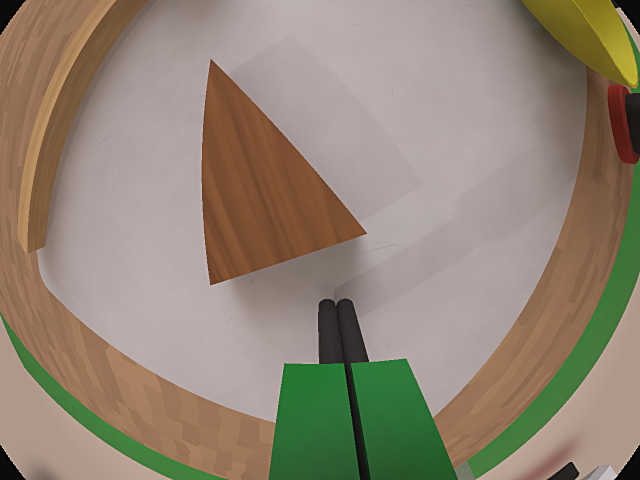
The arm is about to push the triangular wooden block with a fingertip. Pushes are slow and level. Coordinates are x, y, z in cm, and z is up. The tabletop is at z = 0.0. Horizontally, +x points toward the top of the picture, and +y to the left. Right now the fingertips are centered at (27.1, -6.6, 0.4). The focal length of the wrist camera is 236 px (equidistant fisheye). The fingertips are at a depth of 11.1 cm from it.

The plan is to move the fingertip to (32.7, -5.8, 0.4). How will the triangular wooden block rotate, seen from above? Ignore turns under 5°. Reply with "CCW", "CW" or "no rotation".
CCW

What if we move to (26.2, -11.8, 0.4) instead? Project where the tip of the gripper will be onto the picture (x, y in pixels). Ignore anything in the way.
(429, 322)

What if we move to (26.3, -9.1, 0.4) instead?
(382, 326)

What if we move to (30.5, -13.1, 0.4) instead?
(464, 247)

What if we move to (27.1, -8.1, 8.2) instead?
(414, 465)

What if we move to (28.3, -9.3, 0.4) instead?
(390, 292)
